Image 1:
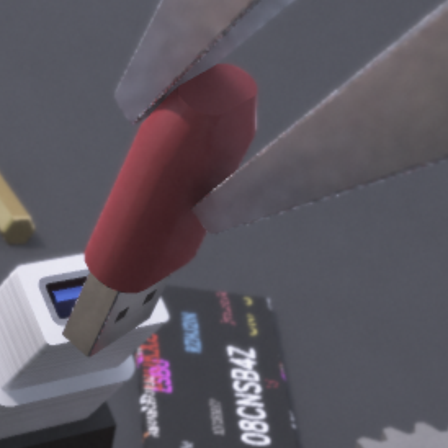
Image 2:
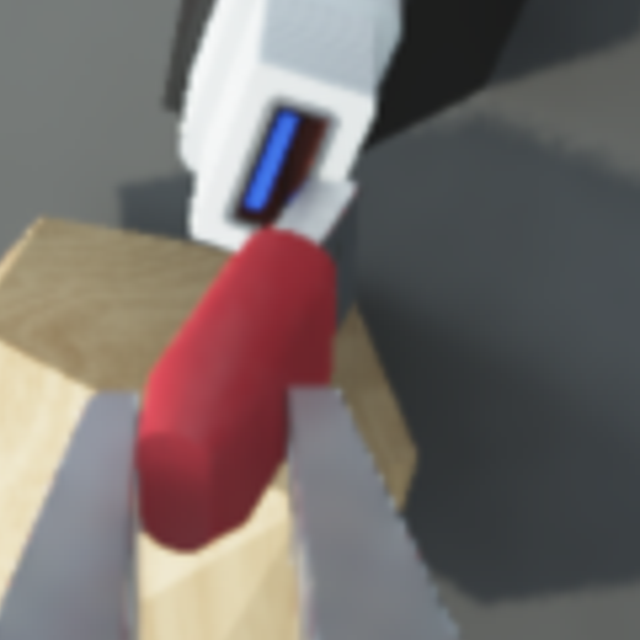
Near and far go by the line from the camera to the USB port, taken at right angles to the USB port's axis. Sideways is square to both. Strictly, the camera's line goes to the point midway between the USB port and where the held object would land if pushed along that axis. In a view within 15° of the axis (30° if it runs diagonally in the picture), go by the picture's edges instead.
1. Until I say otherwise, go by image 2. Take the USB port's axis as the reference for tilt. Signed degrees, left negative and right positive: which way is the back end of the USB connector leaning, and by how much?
-16°
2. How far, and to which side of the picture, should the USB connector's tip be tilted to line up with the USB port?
16° to the left
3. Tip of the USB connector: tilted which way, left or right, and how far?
16° to the right
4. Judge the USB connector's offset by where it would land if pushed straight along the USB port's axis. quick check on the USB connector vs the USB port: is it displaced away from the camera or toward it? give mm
away from the camera, 4.4 mm
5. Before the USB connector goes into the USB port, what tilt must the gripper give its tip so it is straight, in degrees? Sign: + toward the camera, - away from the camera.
+4°
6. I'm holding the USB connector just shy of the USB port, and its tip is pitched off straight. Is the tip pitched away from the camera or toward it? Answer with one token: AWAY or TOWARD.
AWAY
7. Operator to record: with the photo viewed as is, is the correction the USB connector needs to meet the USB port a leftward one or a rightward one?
Leftward
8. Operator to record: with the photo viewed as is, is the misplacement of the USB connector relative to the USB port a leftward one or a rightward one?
Rightward
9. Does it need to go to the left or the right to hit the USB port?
left
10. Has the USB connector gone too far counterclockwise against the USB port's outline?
Yes
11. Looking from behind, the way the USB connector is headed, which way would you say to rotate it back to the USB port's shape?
Clockwise.
